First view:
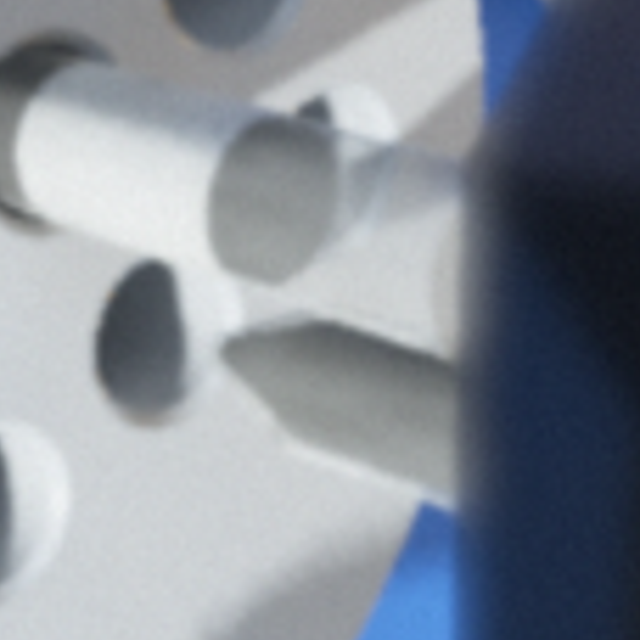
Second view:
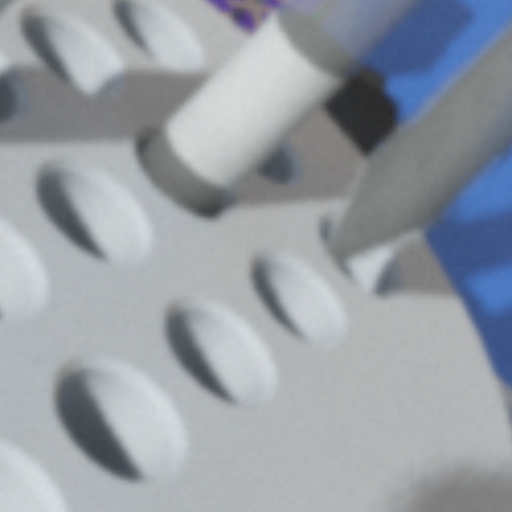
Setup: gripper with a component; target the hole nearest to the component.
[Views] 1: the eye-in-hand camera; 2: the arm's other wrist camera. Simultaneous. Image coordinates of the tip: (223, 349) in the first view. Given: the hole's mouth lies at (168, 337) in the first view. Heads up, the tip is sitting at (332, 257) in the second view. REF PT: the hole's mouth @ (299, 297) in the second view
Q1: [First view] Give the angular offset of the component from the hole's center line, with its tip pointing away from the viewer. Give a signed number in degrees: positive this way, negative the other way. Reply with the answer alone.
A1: -1
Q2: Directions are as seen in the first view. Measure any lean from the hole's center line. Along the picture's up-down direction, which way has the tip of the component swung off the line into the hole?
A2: Downward
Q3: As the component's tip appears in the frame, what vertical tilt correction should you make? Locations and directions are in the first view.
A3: Tip tilted up
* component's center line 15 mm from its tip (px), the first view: (372, 396)
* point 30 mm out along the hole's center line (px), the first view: (457, 448)
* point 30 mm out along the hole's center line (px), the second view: (475, 128)
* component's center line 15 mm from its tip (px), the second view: (421, 172)
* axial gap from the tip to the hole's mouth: 6.3 mm
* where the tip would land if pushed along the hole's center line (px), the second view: (296, 292)
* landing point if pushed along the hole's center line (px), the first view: (168, 328)
